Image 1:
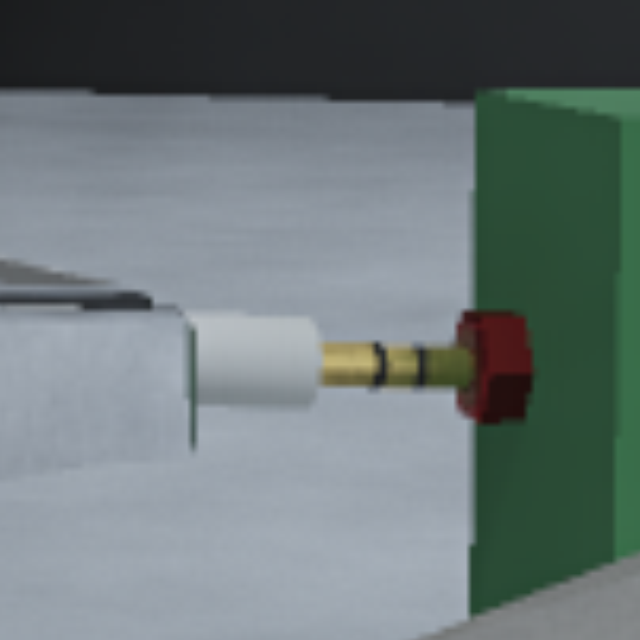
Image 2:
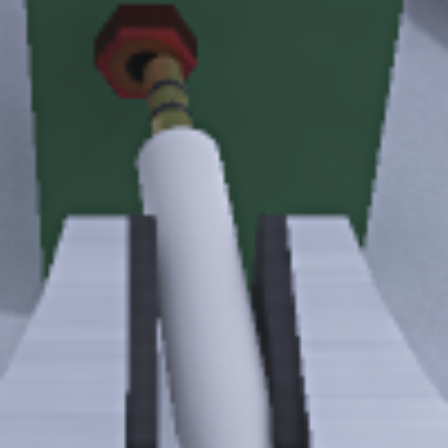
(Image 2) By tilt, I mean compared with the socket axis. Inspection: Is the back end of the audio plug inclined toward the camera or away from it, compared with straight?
The back end is inclined 4° toward the camera.
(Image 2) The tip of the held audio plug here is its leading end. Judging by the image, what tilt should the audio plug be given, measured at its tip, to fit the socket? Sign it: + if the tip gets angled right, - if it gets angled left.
5°
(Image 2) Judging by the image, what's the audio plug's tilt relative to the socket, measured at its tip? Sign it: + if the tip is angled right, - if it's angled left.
-5°
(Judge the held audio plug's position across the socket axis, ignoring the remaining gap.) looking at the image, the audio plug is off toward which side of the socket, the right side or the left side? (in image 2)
the right side
